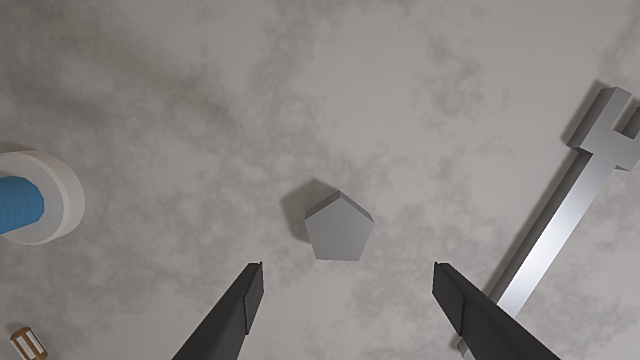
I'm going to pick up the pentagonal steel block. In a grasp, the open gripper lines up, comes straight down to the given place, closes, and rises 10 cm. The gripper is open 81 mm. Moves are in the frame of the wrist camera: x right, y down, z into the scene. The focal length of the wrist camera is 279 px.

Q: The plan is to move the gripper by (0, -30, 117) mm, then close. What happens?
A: It slips out as the fingers close.

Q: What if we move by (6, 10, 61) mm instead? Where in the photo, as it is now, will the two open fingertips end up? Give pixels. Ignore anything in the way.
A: (289, 260) and (405, 260)

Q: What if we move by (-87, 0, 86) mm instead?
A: (174, 239) and (276, 239)

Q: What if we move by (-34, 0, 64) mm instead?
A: (233, 245) and (347, 245)

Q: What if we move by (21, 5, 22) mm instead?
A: (308, 272) and (454, 272)

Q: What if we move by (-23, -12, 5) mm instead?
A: (220, 250) and (382, 250)

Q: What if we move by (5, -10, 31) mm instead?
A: (281, 242) and (419, 241)

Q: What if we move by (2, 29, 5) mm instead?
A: (269, 332) and (433, 333)

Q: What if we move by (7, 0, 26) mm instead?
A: (285, 261) and (427, 261)
